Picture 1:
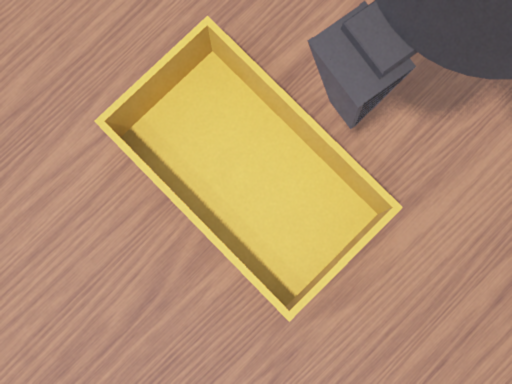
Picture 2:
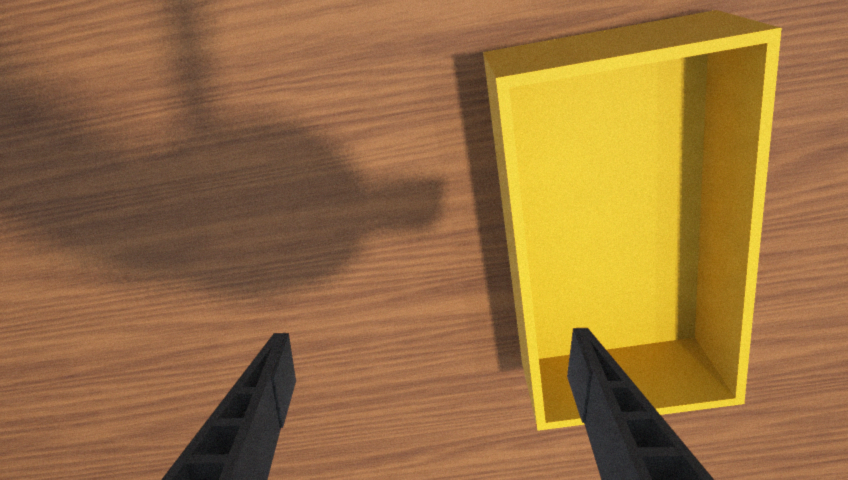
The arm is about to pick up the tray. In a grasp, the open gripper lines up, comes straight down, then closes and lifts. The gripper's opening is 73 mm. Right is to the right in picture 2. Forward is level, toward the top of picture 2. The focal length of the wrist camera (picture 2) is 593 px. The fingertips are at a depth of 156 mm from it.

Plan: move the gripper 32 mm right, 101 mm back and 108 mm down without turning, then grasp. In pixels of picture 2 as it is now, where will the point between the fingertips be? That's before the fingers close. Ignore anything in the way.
(490, 379)

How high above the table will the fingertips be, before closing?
16 mm

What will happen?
A finger hits the tray on the way in.

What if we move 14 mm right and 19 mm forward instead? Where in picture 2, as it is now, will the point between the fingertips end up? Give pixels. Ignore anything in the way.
(489, 293)

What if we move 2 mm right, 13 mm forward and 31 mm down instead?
(438, 253)

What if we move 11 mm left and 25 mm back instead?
(391, 425)

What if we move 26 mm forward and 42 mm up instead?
(434, 389)

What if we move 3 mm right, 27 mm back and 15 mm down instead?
(441, 393)

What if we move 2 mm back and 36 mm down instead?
(429, 289)

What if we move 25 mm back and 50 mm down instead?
(428, 322)

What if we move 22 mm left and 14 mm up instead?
(342, 390)
